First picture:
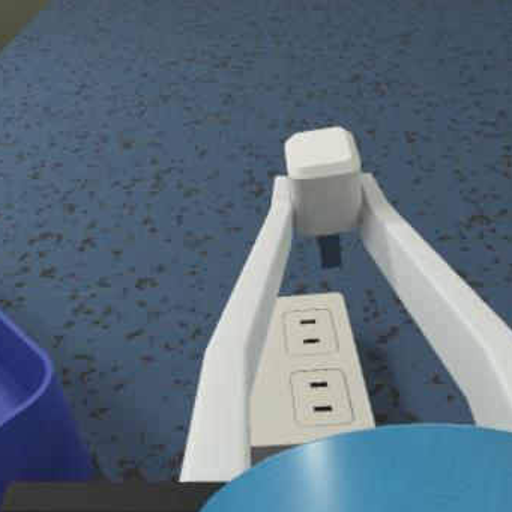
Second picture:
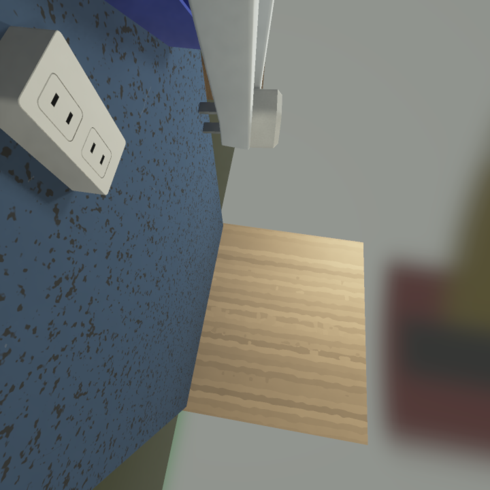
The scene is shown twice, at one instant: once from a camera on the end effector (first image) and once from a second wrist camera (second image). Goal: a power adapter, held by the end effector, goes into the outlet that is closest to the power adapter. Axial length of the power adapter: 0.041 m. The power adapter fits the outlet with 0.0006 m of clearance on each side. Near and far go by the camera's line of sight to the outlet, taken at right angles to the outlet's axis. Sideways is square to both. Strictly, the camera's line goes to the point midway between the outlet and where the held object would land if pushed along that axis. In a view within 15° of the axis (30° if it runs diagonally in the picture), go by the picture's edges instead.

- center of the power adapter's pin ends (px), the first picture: (329, 254)
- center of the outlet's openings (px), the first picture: (320, 396)
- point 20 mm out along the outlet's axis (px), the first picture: (321, 364)
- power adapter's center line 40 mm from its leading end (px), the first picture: (320, 148)
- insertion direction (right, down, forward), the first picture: [0.11, 0.77, 0.62]
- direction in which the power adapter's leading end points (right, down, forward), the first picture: [0.19, 0.74, 0.64]
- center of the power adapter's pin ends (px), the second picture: (201, 118)
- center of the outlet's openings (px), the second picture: (62, 109)
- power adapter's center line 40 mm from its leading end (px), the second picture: (278, 120)
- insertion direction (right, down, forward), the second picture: [-0.99, -0.14, 0.06]
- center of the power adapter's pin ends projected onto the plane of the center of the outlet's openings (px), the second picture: (53, 101)
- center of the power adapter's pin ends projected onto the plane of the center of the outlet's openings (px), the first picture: (326, 409)

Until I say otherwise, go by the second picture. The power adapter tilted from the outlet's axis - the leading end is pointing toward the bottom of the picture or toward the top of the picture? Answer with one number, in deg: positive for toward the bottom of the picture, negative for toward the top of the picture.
5

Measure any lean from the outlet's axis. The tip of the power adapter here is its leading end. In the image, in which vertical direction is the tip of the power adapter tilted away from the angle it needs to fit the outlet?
Down

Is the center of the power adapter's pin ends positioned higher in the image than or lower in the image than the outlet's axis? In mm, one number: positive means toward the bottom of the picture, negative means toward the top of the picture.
-3.5

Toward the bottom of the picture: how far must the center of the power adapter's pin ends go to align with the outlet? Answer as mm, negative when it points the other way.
3.5

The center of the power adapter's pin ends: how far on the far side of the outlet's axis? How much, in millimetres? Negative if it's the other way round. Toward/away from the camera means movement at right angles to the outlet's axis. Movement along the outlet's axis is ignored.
-5.9
